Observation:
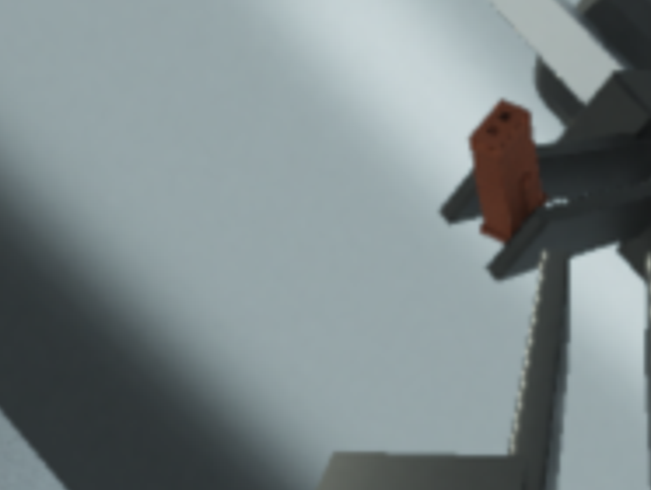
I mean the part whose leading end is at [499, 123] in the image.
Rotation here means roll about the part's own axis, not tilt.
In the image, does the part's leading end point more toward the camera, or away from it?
Toward
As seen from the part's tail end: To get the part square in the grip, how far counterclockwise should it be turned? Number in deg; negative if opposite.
+19
